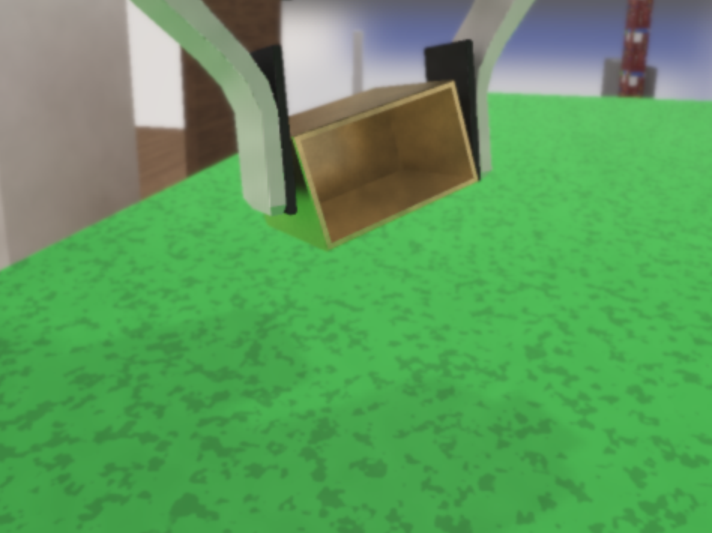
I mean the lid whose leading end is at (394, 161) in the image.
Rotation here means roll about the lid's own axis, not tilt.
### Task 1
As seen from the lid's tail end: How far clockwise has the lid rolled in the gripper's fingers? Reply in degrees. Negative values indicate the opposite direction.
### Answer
12
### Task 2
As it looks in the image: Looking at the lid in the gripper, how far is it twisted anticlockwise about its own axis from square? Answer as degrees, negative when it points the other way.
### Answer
12
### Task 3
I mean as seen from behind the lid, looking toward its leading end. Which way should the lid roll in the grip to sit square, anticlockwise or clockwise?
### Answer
Anticlockwise
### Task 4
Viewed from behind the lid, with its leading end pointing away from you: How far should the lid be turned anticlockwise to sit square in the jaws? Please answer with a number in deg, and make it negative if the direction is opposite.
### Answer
12
